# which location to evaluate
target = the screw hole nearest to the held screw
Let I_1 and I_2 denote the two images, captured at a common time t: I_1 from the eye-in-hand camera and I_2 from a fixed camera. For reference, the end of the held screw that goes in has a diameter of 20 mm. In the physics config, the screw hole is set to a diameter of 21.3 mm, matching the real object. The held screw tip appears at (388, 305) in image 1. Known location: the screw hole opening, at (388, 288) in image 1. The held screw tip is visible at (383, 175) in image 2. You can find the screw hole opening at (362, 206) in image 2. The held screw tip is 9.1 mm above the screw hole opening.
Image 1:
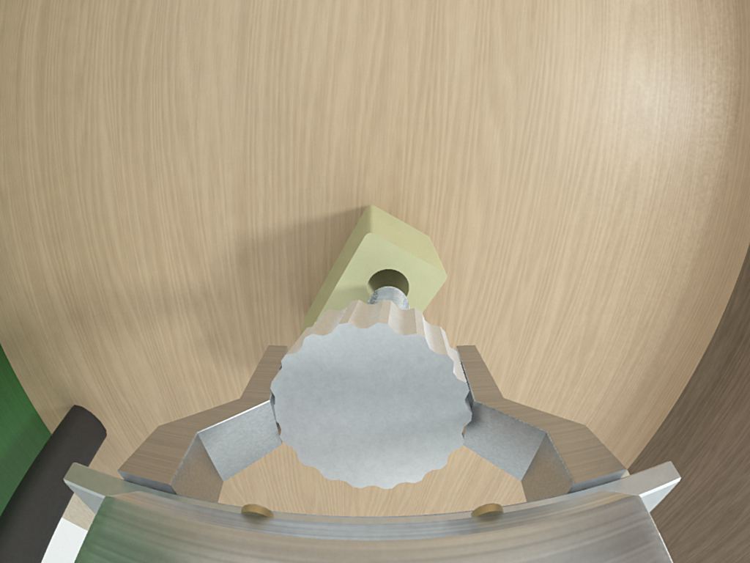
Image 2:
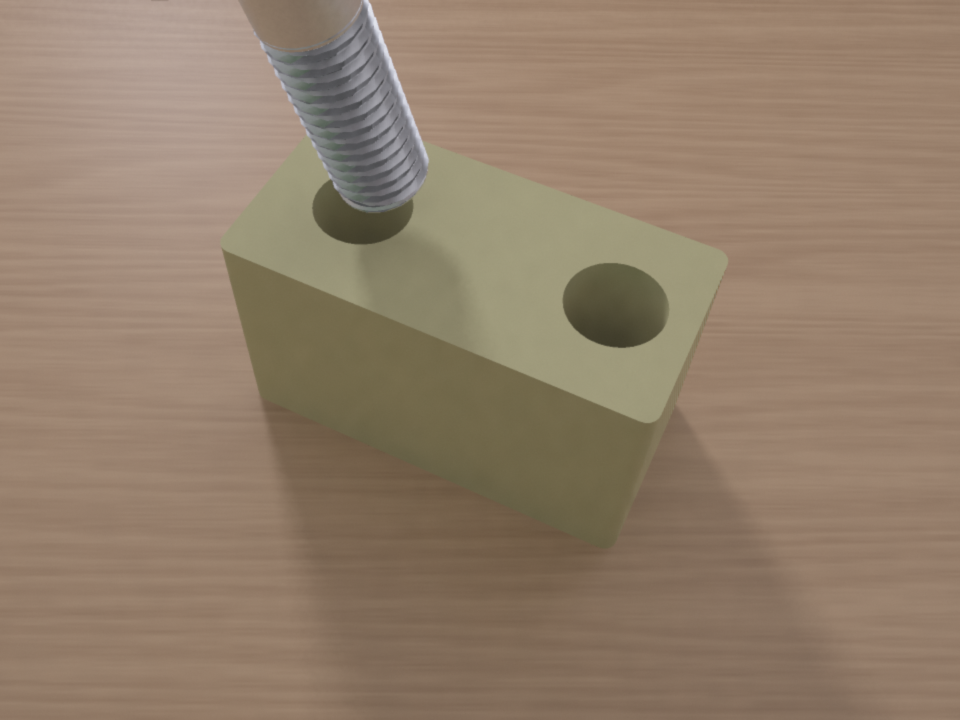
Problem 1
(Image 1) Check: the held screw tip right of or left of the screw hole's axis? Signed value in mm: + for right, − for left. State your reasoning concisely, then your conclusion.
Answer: Leading end at (388, 305), screw hole at (388, 288)
Gap along the axis ≈ 9.1 mm
Pushed straight in, it lands at (387, 296)
Its miss has a component of 1.2 px left
Scale that way ≈ 1.98 px/mm
Offset = 1.2 / 1.98 = 0.6 mm
=> -0.6
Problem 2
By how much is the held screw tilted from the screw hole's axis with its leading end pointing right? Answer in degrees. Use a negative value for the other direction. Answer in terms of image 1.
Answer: +4
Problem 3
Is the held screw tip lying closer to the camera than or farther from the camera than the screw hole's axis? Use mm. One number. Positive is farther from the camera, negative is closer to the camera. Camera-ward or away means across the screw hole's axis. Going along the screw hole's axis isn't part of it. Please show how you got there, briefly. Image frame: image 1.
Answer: Image 1: leading end at (388, 305), screw hole at (388, 288)
Image 2: leading end at (383, 175), screw hole at (362, 206)
Let g be the gap along the axis, d the offset away from image 1's camera, and s the offset to the right in image 1
s ≈ -0.6 mm
In image 1 it looks 8.2 mm out along the axis: 0.46 g + 0.89 d = 8.2
In image 2 it looks 5.9 mm out along the axis: 0.68 g + 0.03 d + 0.73 s = 5.9
Solving: g = 9.1 mm, d = 4.5 mm
=> +4.5
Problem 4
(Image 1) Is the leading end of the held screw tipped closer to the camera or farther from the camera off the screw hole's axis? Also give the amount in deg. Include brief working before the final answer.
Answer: Leading end at (388, 305)
50 mm back along its center line: (381, 345)
If it were straight, that would be at (394, 373)
The difference has a component of 26.7 px closer to the camera
At about 2.16 px/mm, that's 26.7 / 2.16 = 12.4 mm
Its tail end leans asin(12.4 / 50) = 14° that way, so its leading end points farther from the camera
=> farther, 14°
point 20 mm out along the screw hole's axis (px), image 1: (389, 308)
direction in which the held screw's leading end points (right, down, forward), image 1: [0.09, -0.21, 0.97]
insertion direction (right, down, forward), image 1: [-0.01, -0.44, 0.90]
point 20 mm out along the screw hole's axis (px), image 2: (357, 135)
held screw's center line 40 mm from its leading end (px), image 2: (318, 30)
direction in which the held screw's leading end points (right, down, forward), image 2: [0.20, 0.45, 0.87]
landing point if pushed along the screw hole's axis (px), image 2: (384, 205)
